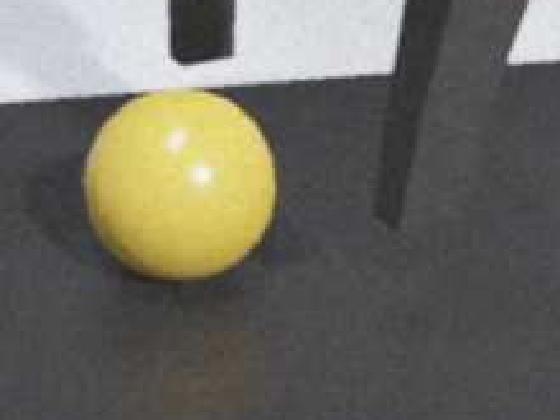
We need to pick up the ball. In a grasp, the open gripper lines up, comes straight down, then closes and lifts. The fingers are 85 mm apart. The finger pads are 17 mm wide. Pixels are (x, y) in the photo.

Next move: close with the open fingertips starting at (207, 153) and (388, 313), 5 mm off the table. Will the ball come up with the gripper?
No.
